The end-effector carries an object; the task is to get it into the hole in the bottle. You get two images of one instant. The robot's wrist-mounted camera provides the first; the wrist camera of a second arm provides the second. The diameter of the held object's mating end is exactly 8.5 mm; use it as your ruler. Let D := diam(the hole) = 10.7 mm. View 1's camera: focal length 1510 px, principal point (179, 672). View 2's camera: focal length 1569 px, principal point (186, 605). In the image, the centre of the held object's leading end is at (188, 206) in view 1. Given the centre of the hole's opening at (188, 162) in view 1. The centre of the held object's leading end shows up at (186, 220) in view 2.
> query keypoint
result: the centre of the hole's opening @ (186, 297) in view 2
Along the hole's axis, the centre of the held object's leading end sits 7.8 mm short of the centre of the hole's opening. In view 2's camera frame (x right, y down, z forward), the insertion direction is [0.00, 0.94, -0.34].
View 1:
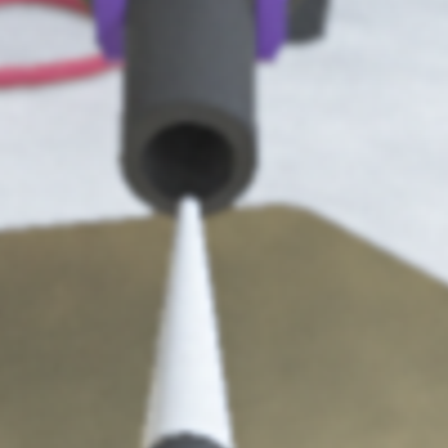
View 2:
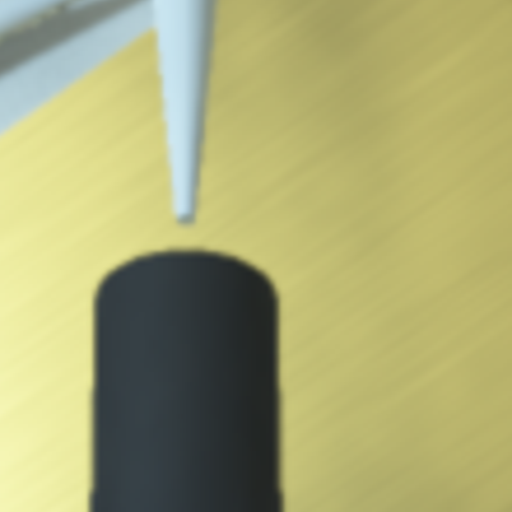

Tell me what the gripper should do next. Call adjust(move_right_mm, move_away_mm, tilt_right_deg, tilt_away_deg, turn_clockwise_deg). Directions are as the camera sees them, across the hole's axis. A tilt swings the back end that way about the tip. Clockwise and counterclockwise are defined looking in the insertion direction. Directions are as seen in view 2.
adjust(0.0, 0.0, 0, 0, 0)
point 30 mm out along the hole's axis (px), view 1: (187, 346)
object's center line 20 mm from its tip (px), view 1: (187, 331)
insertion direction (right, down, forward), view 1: [0.01, -0.81, 0.58]
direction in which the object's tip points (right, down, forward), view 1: [0.01, -0.81, 0.58]
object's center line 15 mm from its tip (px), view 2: (186, 80)
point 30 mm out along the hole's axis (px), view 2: (186, 16)
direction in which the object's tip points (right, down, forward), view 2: [0.00, 0.94, -0.34]
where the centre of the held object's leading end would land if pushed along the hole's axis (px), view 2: (186, 297)
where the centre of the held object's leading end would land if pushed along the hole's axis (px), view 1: (188, 162)
